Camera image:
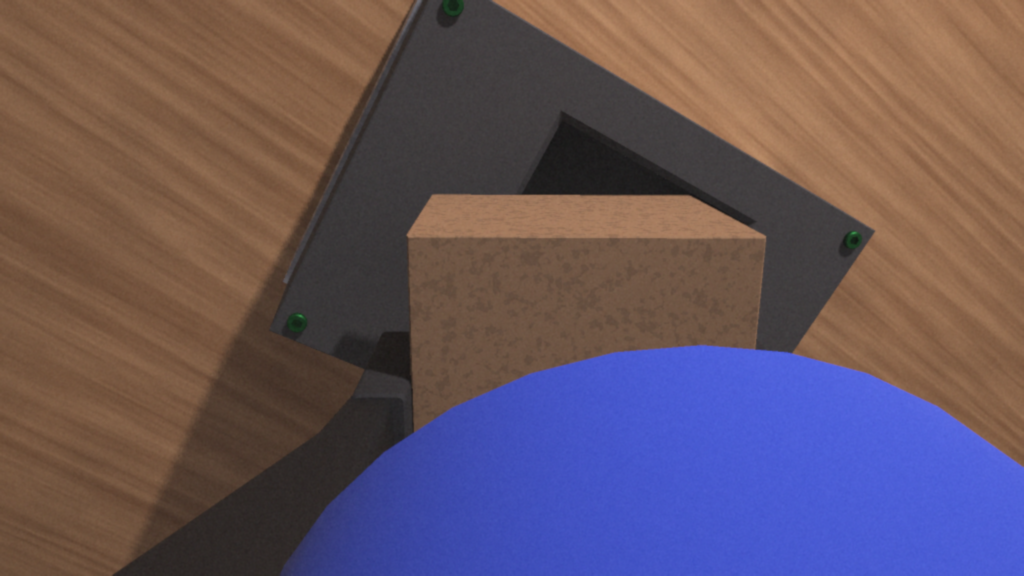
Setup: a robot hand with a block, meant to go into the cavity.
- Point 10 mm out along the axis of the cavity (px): [612, 284]
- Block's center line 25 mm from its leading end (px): [568, 354]
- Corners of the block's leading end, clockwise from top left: [432, 194], [689, 195], [673, 430], [437, 431]
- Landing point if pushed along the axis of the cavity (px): [537, 281]
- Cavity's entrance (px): [602, 272]
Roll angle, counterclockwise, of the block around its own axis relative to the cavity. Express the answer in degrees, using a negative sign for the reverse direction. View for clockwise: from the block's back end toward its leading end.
28
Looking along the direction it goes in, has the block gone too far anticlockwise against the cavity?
Yes
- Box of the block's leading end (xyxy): [432, 194, 689, 431]
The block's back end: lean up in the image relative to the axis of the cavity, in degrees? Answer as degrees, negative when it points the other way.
5
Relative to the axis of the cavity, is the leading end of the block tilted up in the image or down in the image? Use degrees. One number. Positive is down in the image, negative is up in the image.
5
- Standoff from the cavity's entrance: 26.1 mm
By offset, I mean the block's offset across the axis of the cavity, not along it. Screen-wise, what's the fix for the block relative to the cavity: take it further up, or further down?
Take it further up on the screen.
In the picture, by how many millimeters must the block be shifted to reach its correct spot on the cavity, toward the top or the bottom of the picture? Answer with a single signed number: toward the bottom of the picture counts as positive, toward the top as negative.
-1.7 mm
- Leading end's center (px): [558, 318]
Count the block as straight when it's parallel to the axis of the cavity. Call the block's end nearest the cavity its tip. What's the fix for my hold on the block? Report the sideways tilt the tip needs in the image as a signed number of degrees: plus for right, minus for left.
-8°
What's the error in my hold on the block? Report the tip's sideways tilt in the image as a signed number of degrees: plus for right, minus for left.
8°
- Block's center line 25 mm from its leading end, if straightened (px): [584, 363]
